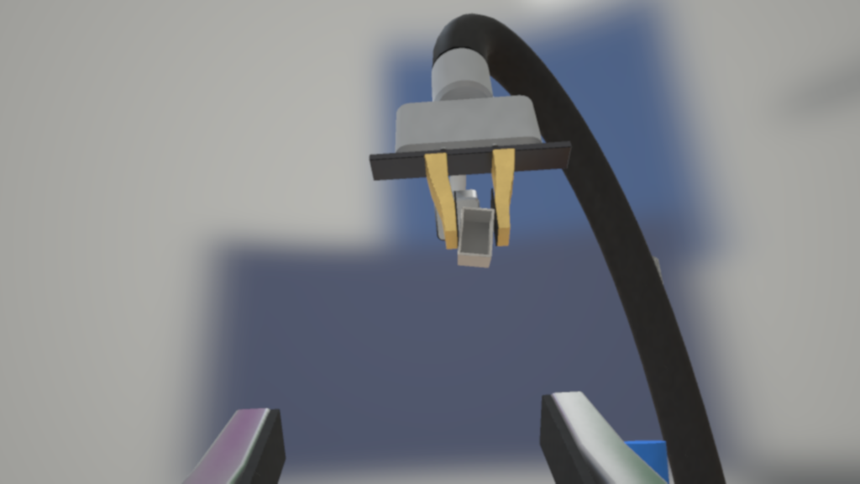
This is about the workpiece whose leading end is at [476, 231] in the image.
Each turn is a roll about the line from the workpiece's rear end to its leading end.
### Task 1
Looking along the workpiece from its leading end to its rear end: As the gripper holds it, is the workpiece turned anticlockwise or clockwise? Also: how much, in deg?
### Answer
Clockwise, 8.5 degrees
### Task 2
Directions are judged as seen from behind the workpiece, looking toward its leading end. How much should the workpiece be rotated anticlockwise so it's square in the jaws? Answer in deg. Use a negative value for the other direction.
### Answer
-8.5
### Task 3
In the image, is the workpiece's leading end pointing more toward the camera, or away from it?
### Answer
Toward
